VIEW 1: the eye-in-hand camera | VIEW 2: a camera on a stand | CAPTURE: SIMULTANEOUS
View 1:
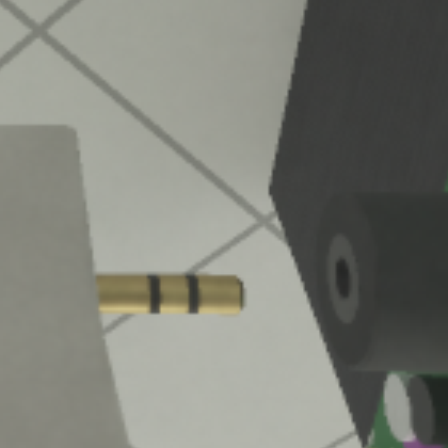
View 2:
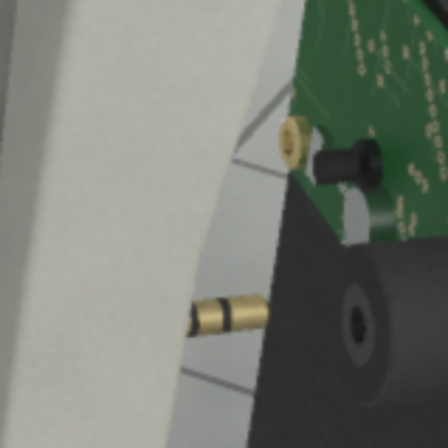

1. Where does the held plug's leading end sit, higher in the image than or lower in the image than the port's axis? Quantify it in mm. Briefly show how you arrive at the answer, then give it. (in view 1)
Tip at [241, 294], port at [343, 278]
Gap along the axis ≈ 10.2 mm
Pushed straight in, it lands at [352, 296]
Its miss has a component of 18.4 px toward the bottom of the picture
Scale that way ≈ 11.29 px/mm
Offset = 18.4 / 11.29 = 1.6 mm
Answer: Lower, 1.6 mm
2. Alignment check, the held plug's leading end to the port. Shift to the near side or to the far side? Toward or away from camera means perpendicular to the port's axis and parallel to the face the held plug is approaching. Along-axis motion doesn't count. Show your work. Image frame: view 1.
View 1: tip at [241, 294], port at [343, 278]
View 2: tip at [265, 310], port at [358, 325]
Let g be the gap along the axis, d the offset away from view 1's camera, and s the offset downward in view 1
s ≈ 1.6 mm
In view 1 it looks 9.0 mm out along the axis: 0.94 g + 0.33 d = 9.0
In view 2 it looks -2.3 mm across the axis (down is positive): 0.98 d - 0.19 s = -2.3
Solving: g = 10.3 mm, d = -2.0 mm
Answer: Far side
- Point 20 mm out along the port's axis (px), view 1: [131, 273]
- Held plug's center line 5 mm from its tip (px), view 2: [218, 315]
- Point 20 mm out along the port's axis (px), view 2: [170, 342]
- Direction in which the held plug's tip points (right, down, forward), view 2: [0.95, -0.12, 0.30]
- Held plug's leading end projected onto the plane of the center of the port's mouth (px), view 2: [360, 301]
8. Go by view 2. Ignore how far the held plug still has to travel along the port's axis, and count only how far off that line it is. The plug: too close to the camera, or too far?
Too close
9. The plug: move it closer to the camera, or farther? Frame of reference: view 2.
Farther
